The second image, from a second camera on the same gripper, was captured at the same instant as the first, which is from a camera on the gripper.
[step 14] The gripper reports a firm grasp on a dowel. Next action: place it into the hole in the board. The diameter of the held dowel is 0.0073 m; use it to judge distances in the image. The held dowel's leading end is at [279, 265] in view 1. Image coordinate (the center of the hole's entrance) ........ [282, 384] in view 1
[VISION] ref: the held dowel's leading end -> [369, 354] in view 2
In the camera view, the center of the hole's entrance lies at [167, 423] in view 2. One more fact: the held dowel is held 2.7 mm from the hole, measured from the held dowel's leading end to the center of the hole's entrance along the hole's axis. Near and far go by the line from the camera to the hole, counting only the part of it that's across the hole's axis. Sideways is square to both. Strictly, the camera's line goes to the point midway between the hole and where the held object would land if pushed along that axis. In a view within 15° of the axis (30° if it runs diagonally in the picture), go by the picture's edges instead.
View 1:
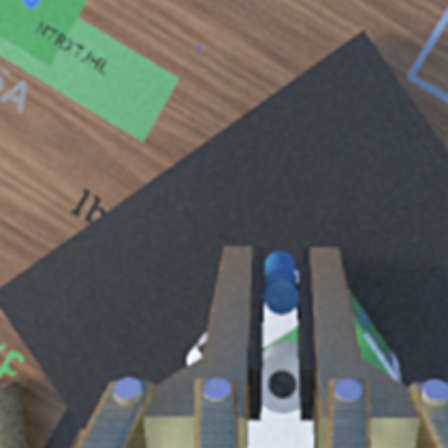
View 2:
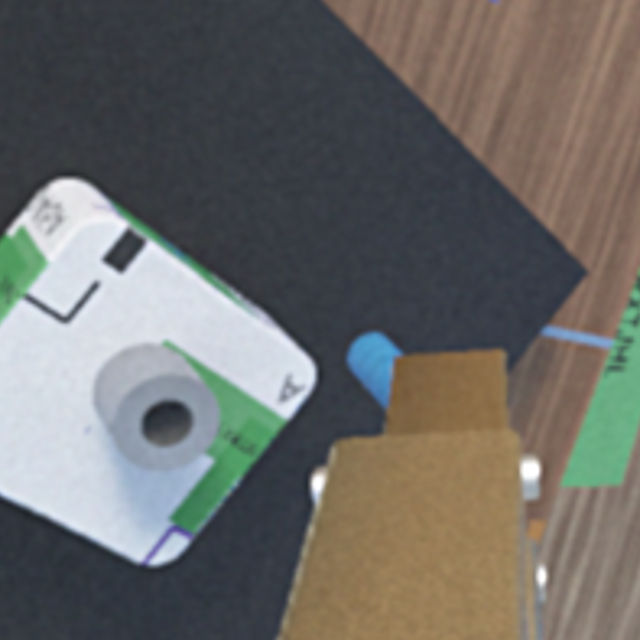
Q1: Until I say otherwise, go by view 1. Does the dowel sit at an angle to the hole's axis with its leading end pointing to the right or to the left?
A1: left
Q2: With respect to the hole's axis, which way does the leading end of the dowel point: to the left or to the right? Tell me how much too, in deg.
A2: 7° left
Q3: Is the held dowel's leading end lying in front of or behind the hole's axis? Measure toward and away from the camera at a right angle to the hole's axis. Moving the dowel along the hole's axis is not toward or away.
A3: in front
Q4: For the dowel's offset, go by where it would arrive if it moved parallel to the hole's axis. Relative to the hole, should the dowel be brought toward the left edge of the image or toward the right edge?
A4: It should be brought toward the right edge.
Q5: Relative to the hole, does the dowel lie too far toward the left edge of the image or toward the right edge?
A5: It lies too far toward the left edge.
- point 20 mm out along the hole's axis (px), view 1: [272, 412]
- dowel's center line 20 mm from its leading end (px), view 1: [280, 281]
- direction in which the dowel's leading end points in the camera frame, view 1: [-0.03, -0.07, 1.00]
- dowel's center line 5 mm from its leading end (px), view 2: [383, 369]
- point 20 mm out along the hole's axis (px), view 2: [209, 483]
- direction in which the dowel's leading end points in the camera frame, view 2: [-0.54, -0.50, 0.68]
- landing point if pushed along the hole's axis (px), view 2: [362, 348]
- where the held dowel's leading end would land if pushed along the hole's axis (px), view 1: [281, 263]
